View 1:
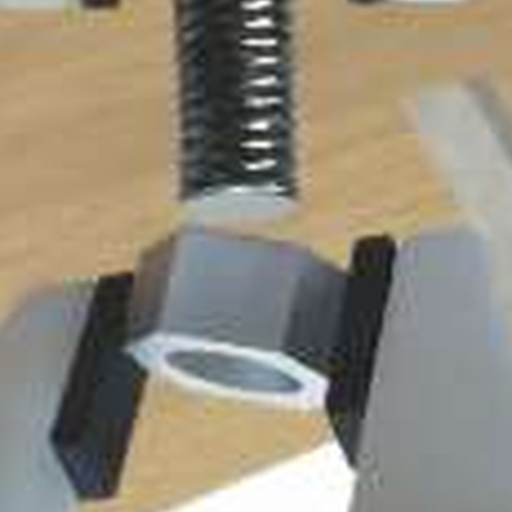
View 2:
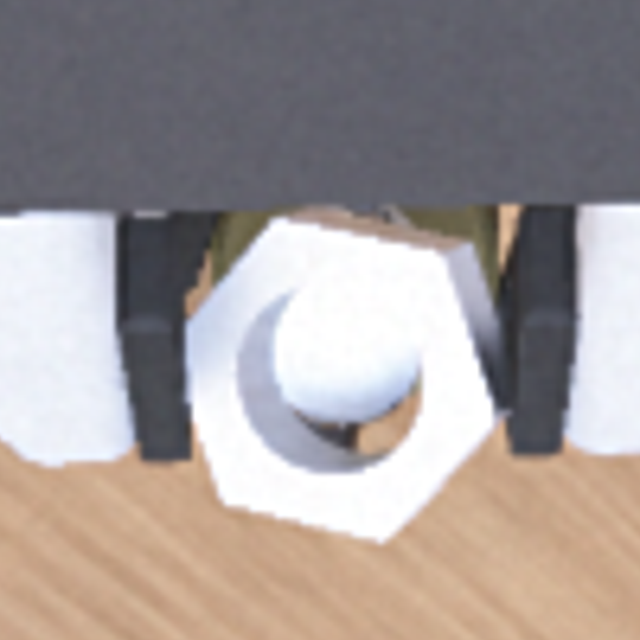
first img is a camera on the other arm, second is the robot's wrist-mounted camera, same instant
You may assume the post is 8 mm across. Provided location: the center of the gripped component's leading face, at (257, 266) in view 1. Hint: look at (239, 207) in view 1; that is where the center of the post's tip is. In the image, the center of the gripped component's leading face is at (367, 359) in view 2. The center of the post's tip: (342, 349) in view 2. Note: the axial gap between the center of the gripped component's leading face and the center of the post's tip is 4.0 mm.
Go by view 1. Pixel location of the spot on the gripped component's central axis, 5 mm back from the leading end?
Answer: (240, 344)
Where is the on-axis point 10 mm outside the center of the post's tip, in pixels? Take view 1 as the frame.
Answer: (242, 366)
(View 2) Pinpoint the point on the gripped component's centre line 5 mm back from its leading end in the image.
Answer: (340, 374)
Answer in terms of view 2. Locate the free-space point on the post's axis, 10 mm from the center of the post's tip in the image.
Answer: (333, 408)
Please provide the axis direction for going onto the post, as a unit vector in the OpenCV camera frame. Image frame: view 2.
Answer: [0.04, -0.42, 0.90]
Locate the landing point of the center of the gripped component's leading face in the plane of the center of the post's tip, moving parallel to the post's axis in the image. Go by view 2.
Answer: (369, 337)
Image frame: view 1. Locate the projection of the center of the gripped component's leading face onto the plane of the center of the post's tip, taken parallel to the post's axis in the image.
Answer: (255, 203)
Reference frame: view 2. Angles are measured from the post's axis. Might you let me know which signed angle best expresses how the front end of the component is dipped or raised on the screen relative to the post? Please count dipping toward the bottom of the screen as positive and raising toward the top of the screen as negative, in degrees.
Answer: +7.1°
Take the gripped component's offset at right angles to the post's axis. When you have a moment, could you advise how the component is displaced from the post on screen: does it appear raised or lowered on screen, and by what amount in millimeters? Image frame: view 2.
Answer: Raised, 0.6 mm
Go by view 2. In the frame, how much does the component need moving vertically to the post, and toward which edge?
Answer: 0.6 mm, toward the bottom edge
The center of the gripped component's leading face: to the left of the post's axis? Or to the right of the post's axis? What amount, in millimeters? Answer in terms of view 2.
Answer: right, 1.3 mm
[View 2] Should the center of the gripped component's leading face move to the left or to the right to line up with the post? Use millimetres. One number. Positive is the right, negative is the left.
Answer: -1.3
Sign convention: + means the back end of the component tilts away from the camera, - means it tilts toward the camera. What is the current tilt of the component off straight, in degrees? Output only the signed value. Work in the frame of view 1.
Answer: -3.3
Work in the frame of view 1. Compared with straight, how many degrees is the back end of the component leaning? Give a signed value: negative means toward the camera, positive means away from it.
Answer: -3.3°
